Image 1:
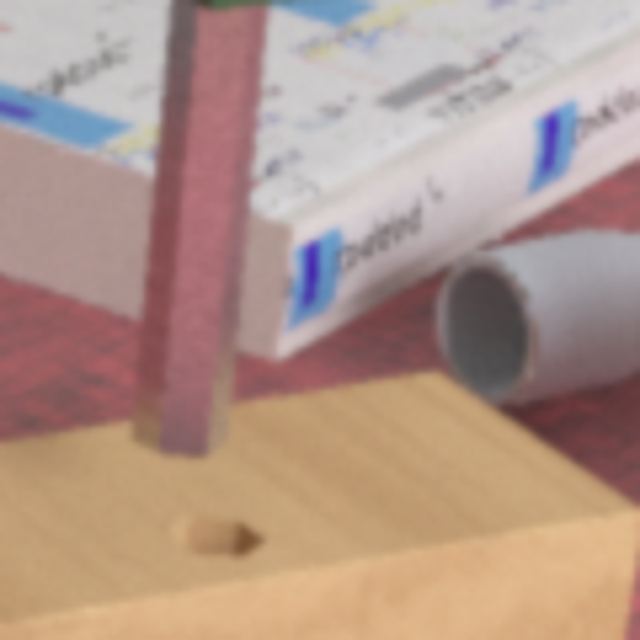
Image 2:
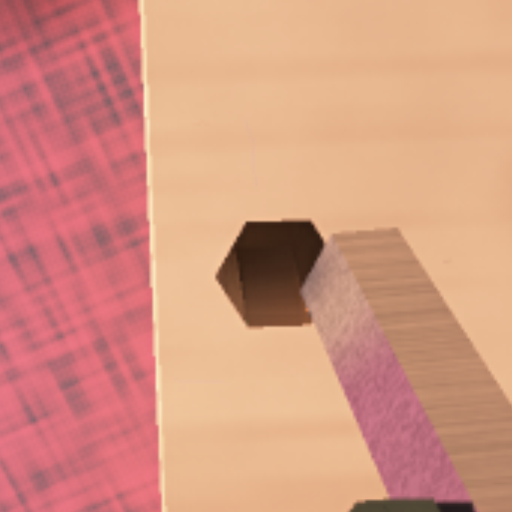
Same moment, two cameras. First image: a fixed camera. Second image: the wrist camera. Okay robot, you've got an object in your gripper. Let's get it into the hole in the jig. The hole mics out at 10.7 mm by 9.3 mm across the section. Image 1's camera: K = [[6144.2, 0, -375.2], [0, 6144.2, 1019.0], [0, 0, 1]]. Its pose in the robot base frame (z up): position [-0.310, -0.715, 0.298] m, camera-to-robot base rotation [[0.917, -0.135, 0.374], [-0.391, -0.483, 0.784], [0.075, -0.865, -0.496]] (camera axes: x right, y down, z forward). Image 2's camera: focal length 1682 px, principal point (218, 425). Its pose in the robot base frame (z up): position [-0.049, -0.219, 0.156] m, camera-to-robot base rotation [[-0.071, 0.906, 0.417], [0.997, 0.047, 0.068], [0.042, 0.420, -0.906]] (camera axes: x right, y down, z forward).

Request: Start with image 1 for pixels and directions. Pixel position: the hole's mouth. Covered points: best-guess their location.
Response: (216, 536)

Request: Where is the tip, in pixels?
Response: (178, 443)

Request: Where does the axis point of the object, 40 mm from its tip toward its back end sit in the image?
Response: (212, 79)

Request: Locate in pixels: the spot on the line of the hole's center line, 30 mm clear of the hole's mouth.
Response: (252, 274)

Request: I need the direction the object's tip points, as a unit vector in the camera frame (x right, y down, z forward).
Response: [-0.05, 0.89, 0.45]

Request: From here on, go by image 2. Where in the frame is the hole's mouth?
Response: (278, 274)

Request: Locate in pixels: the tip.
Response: (364, 283)

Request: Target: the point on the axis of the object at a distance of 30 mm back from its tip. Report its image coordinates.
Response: (454, 450)

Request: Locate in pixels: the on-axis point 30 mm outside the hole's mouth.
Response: (312, 426)

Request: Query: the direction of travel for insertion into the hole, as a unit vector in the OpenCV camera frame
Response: [-0.04, -0.42, 0.91]

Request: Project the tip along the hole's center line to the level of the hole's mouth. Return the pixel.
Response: (352, 248)

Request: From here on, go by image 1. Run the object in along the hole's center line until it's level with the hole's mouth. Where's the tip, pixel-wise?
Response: (169, 515)

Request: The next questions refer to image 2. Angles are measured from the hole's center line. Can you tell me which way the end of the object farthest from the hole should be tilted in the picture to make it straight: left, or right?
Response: Left

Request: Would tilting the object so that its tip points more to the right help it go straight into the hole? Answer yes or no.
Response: yes

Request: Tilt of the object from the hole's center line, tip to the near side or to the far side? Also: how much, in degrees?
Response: near side, 1°

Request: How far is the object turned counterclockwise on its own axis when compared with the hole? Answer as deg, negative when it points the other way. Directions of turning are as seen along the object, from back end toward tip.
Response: 2
